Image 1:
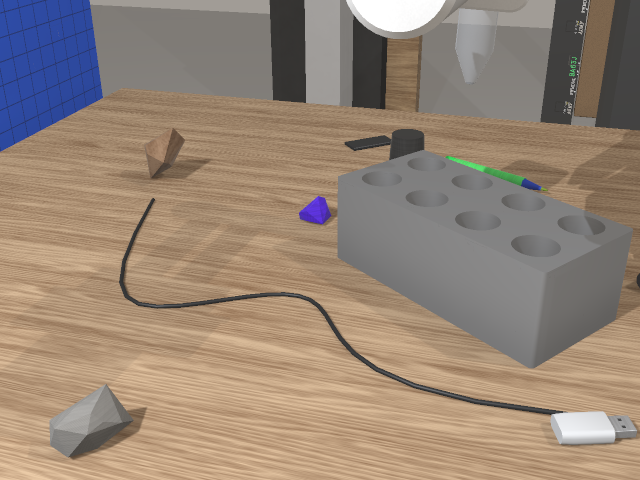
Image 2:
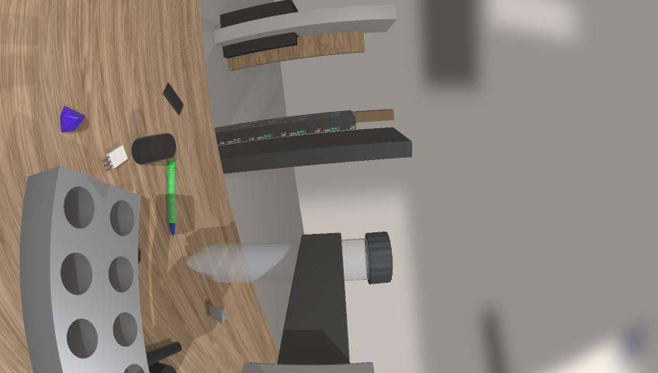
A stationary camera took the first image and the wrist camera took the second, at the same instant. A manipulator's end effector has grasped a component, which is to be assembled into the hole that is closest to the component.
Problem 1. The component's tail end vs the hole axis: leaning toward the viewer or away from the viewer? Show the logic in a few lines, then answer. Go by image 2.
If it were straight, the component would be seen about 55° from end-on
It's seen about 58° from end-on
Its tail end leans 58 - 55 = 3° away from the viewer, so its tip points toward the viewer
So: Away

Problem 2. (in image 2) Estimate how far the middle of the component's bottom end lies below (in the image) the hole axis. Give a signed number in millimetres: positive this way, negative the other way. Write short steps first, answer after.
Tip at (188, 261), hole at (121, 274)
Gap along the axis ≈ 64.7 mm
Pushed straight in, it lands at (125, 257)
Its miss has a component of 17.3 px toward the top of the picture
Scale that way ≈ 1.29 px/mm
Offset = 17.3 / 1.29 = 13.4 mm
So: -13.4

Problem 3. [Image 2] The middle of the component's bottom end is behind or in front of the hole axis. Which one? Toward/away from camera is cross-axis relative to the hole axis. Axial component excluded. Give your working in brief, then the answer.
Image 2: tip at (188, 261), hole at (121, 274)
Image 1: tip at (470, 83), hole at (472, 182)
Let g be the gap along the axis, d the offset away from image 2's camera, and s the offset downward in image 2
s ≈ -13.4 mm
In image 2 it looks 45.2 mm out along the axis: 0.66 g + 0.75 d + 0.03 s = 45.2
In image 1 it looks 64.5 mm out along the axis: 0.93 g + 0.27 d - 0.26 s = 64.5
Solving: g = 64.4 mm, d = 4.1 mm
So: Behind

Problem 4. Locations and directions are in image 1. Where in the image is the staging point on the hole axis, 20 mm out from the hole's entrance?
(474, 154)

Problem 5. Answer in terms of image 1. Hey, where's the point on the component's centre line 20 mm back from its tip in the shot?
(473, 52)

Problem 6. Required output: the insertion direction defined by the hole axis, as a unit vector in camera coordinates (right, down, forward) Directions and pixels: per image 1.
[0.01, 0.89, 0.45]

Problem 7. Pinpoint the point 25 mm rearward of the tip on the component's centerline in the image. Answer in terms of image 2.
(221, 262)

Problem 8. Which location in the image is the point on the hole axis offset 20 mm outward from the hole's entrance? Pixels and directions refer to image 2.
(138, 276)

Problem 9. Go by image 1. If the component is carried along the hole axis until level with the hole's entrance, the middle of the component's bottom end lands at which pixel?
(462, 174)

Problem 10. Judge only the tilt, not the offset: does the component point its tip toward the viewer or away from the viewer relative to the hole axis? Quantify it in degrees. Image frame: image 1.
2 deg toward

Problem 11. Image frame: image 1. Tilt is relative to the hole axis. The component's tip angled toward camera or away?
toward
